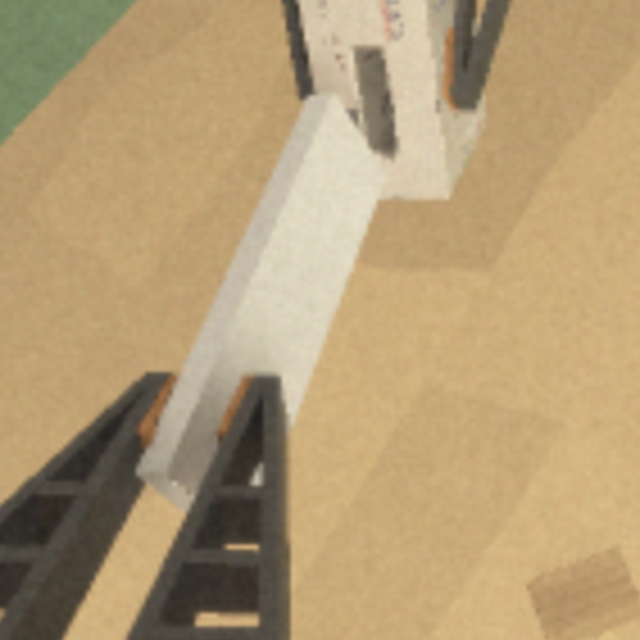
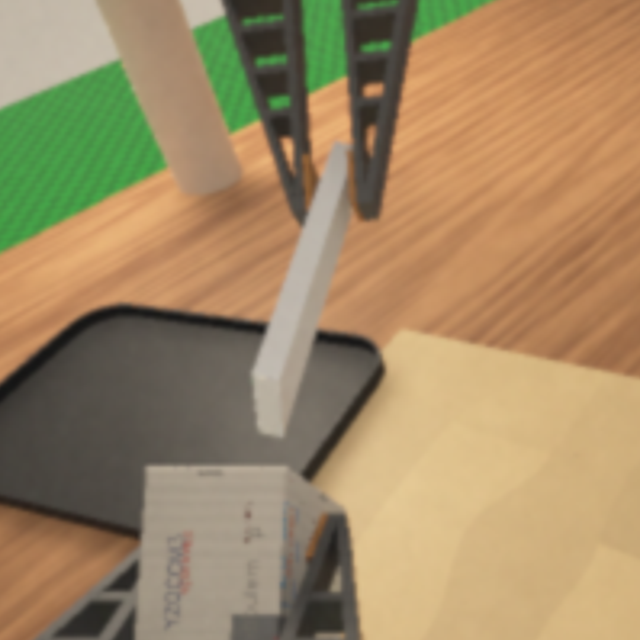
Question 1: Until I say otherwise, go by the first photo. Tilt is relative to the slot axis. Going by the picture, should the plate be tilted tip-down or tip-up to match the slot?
tip-down

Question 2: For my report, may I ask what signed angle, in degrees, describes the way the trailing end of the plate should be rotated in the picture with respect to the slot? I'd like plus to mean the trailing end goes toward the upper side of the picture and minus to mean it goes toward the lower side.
+22°

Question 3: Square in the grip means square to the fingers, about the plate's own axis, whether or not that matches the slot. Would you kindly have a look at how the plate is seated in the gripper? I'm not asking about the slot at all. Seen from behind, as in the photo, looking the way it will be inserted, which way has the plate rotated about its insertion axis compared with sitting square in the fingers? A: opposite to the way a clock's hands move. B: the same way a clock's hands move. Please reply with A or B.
A

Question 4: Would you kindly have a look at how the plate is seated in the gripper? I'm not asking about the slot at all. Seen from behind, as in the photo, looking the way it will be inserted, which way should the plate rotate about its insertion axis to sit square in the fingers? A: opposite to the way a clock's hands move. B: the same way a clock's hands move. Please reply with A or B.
B

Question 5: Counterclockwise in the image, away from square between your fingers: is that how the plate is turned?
Yes

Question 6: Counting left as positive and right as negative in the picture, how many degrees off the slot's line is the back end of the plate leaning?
4°

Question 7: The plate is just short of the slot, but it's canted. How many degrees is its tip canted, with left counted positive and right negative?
-4°

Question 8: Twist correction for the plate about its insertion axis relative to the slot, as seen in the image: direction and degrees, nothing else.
clockwise 13°

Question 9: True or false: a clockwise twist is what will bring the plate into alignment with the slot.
True
